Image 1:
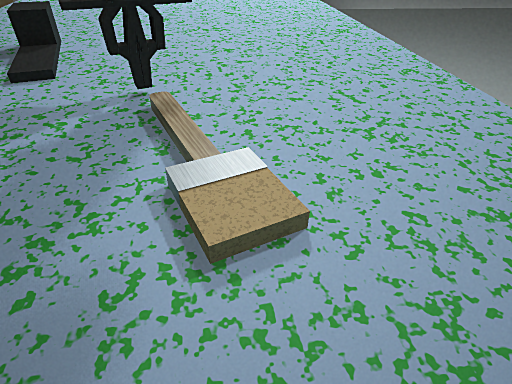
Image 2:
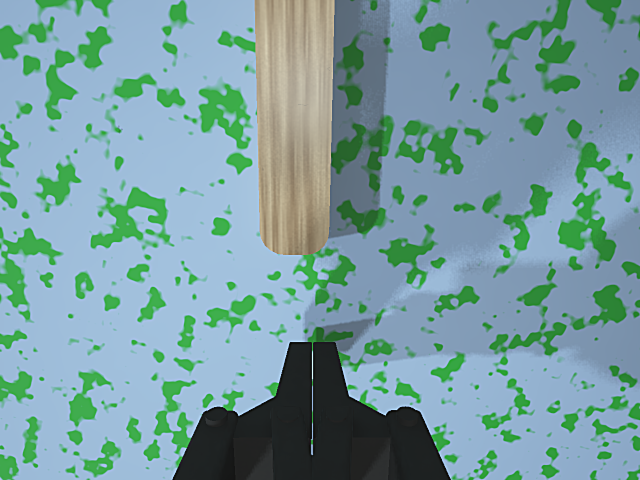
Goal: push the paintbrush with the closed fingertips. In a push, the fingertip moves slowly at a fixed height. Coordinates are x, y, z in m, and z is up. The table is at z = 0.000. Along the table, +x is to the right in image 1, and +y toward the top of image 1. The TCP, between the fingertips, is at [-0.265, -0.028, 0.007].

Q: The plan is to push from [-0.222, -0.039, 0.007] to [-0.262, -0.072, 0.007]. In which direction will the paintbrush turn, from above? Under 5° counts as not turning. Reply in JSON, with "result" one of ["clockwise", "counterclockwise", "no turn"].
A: {"result": "counterclockwise"}
